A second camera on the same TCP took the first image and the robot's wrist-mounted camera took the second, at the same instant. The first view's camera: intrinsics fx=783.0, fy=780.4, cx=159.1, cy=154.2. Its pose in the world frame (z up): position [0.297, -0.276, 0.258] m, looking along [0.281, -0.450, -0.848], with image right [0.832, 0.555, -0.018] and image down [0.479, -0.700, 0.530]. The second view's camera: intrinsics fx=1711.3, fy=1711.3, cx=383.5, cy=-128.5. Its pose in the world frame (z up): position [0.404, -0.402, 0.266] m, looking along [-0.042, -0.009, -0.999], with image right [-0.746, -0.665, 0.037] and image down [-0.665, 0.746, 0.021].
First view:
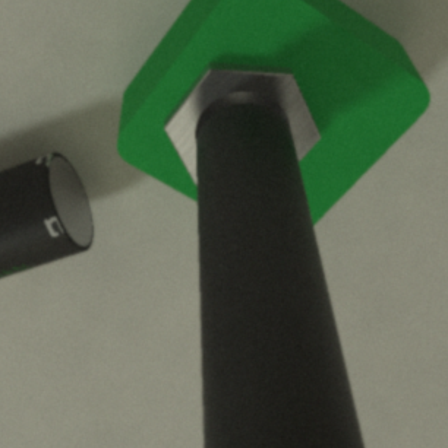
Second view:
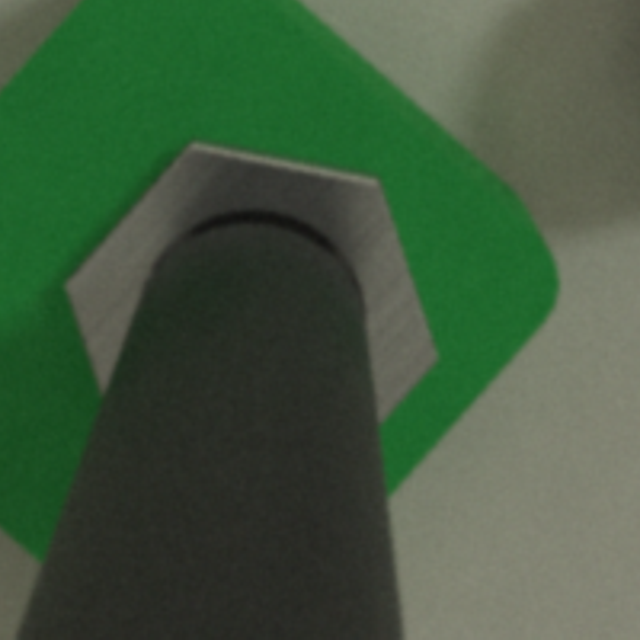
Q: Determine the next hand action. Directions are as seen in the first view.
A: It's lined up and straight, so slide it straight in.
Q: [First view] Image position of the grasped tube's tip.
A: [244, 146]
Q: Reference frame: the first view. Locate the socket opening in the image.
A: [242, 134]
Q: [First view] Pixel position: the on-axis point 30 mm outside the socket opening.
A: [251, 197]
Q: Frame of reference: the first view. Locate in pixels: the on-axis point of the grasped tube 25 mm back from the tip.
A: [251, 200]
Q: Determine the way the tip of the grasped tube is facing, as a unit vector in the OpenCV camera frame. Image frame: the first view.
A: [0.03, -0.53, 0.85]
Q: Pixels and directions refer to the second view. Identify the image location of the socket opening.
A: [251, 324]
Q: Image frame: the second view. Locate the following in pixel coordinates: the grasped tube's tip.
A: [249, 341]
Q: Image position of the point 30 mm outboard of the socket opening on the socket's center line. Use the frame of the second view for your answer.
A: [239, 413]
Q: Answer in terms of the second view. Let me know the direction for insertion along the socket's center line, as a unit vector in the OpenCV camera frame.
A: [-0.04, -0.02, 1.00]
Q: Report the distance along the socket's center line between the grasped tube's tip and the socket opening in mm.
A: 6.5 mm
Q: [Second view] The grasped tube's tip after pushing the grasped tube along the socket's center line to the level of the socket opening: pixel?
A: [251, 324]
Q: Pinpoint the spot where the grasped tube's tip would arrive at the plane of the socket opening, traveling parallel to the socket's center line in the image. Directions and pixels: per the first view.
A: [242, 133]
